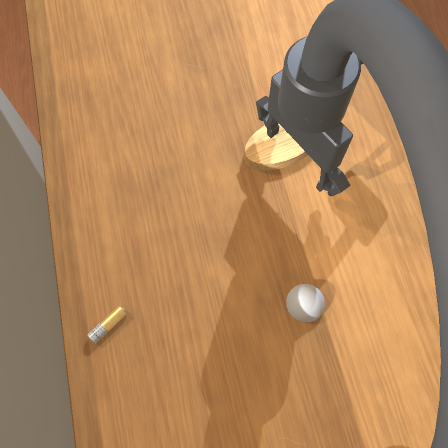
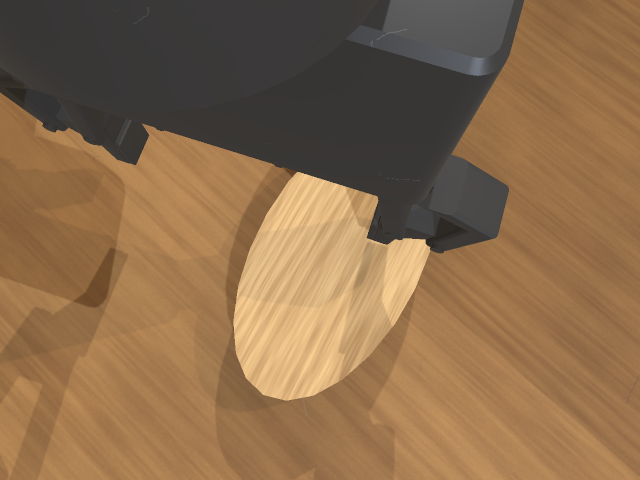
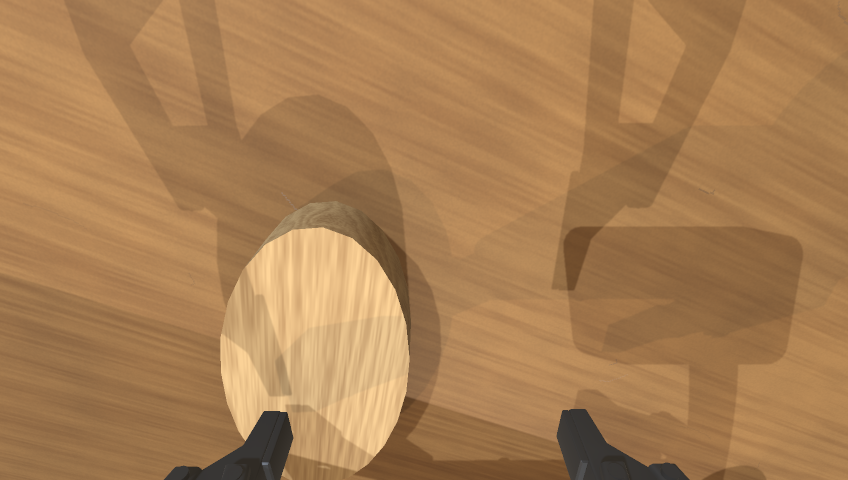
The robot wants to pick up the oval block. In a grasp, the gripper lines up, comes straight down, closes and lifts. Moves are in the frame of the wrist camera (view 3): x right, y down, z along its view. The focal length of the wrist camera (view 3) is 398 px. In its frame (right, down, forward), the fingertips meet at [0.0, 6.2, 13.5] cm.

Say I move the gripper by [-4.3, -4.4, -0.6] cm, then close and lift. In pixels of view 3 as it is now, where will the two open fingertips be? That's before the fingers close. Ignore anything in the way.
[151, 297] and [432, 295]

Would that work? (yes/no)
yes
